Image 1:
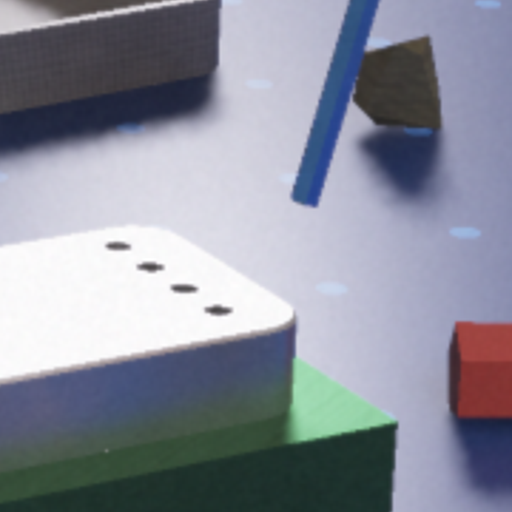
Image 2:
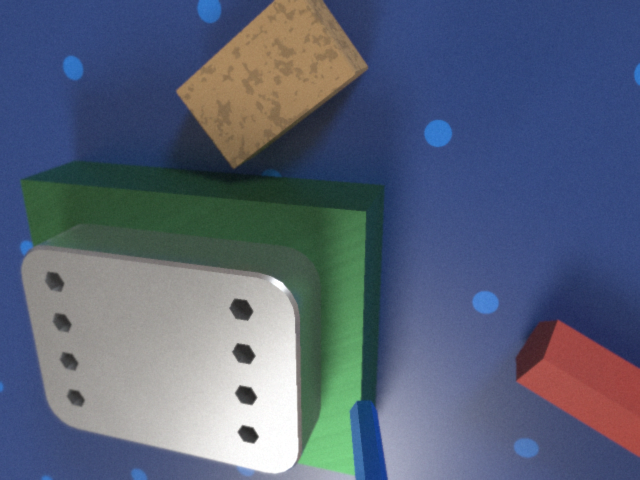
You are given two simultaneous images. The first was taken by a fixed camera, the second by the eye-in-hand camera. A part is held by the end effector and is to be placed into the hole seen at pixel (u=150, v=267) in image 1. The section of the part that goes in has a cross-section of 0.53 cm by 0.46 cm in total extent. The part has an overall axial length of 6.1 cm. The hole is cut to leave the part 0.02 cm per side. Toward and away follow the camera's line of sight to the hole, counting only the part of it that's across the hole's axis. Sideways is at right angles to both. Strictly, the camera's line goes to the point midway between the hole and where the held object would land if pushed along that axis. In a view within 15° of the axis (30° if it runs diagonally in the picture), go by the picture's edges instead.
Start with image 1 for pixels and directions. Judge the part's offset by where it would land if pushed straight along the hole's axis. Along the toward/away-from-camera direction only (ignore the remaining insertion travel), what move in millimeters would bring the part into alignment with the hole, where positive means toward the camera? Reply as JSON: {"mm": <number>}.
{"mm": 13.1}
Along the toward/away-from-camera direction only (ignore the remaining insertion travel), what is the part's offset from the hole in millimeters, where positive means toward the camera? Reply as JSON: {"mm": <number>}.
{"mm": -13.1}
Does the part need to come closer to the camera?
Yes.
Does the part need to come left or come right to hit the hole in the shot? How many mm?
Left, 25.1 mm
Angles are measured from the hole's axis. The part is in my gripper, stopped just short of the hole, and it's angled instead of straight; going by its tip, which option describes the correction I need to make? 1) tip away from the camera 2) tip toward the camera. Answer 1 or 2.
1
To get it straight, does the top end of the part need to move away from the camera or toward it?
Toward
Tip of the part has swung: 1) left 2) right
1
